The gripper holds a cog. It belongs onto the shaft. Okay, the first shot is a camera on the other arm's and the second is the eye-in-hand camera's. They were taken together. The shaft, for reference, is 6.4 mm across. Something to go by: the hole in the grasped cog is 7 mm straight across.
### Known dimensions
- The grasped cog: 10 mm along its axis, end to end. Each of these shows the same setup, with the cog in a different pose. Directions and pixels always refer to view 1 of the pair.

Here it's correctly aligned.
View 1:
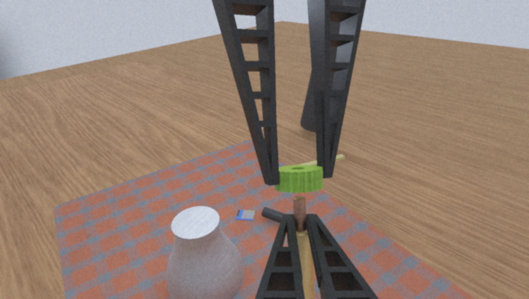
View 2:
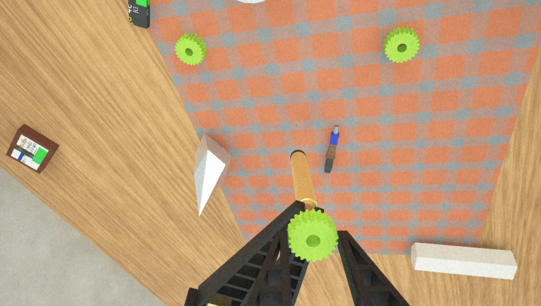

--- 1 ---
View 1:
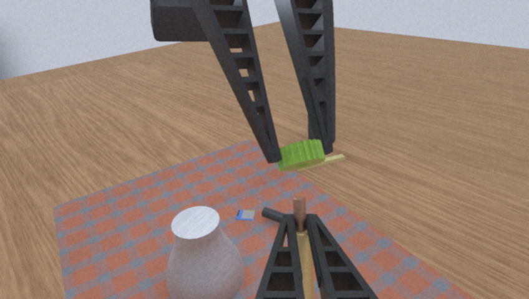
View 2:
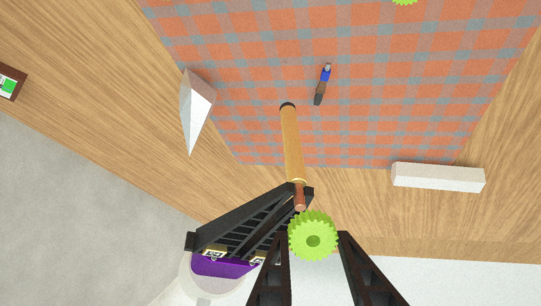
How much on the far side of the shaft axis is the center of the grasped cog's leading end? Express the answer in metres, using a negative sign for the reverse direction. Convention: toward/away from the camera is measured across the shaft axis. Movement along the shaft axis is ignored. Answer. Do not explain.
0.0037
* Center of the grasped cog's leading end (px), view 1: [302, 165]

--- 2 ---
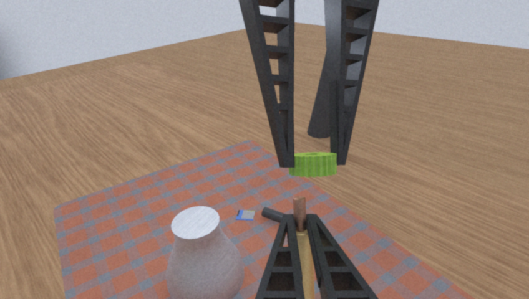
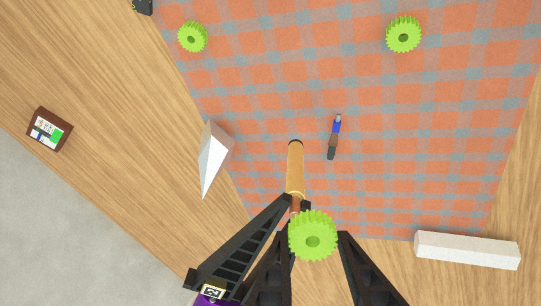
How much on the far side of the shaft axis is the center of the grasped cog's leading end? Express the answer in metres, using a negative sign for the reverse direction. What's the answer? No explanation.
0.0046
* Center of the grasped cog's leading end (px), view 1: [312, 173]

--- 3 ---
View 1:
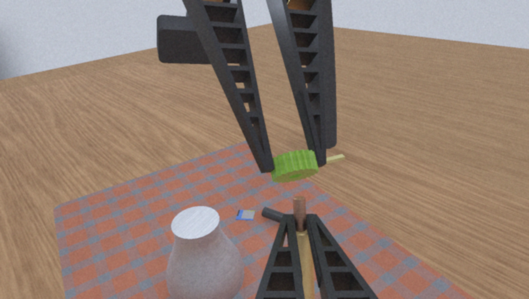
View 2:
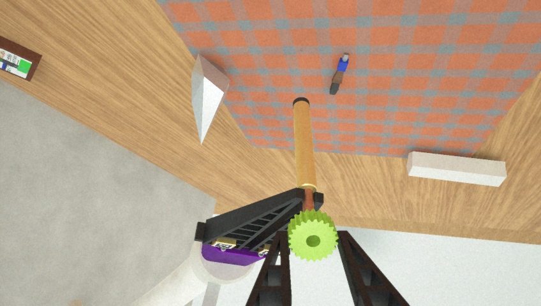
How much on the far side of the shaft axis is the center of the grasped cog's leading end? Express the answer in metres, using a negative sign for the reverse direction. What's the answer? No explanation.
0.0032
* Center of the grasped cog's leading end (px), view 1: [295, 176]

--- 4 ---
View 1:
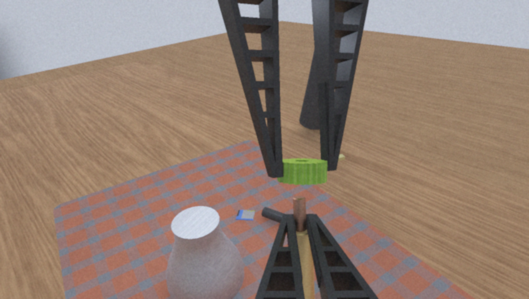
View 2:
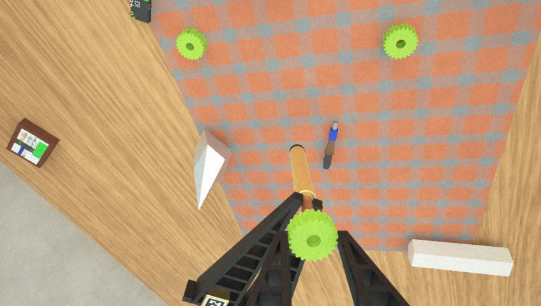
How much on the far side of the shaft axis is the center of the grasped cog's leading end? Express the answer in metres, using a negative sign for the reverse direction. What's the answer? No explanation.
-0.0027
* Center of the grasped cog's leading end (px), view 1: [301, 180]
